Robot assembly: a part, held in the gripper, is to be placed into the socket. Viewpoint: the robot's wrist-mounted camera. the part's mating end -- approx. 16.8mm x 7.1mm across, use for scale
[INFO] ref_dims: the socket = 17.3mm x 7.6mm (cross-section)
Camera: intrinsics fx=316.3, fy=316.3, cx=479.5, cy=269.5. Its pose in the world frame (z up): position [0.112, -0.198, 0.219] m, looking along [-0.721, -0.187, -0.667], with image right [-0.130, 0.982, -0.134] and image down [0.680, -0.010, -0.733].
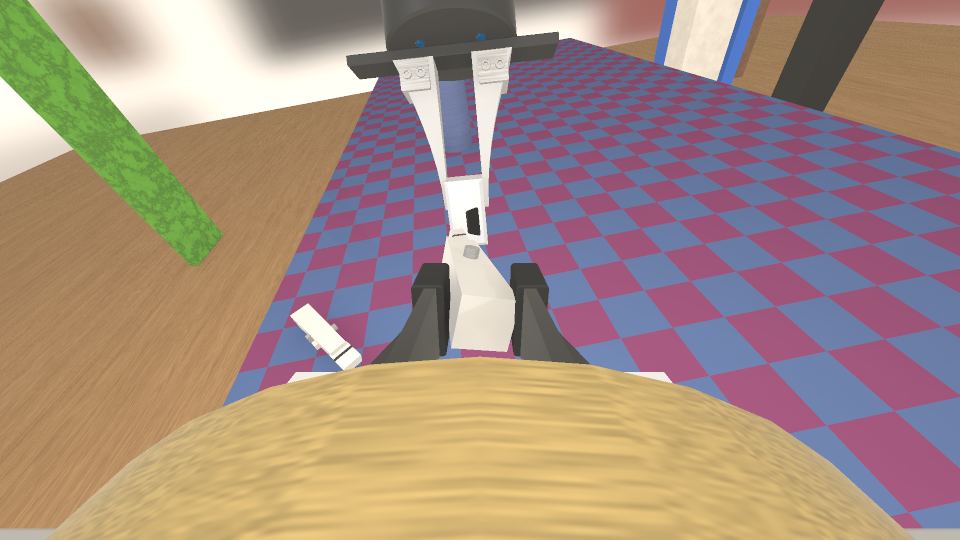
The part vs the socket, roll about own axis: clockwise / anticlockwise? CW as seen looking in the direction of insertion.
clockwise
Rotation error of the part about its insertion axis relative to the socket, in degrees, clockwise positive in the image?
+17
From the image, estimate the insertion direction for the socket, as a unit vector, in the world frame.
[-0.93, -0.17, -0.32]
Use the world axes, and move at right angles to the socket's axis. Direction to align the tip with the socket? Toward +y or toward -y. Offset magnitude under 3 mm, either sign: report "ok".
+y
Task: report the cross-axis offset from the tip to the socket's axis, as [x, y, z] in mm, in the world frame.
[-3.7, 10.6, 5.1]
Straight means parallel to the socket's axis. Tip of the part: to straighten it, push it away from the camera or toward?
Toward
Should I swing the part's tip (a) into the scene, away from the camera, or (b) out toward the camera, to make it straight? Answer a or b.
b
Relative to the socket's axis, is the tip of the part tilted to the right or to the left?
left
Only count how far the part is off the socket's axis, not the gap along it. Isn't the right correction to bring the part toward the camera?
Yes
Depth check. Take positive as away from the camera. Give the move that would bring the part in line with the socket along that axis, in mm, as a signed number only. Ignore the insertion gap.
-8
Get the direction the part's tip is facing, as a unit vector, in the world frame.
[-0.88, -0.34, -0.32]
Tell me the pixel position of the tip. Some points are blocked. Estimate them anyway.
[454, 241]
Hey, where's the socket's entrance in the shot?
[473, 222]
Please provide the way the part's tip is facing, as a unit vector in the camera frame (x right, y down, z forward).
[-0.18, -0.37, 0.91]
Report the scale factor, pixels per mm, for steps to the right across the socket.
1.7
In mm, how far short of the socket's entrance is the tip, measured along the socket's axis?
Unclear from nearly end-on: roughly 0 to 19 mm. A side view would settle it.
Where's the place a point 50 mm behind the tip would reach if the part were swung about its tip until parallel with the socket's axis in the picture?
[445, 279]
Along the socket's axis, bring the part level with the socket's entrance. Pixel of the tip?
[456, 233]
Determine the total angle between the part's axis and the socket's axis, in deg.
10°
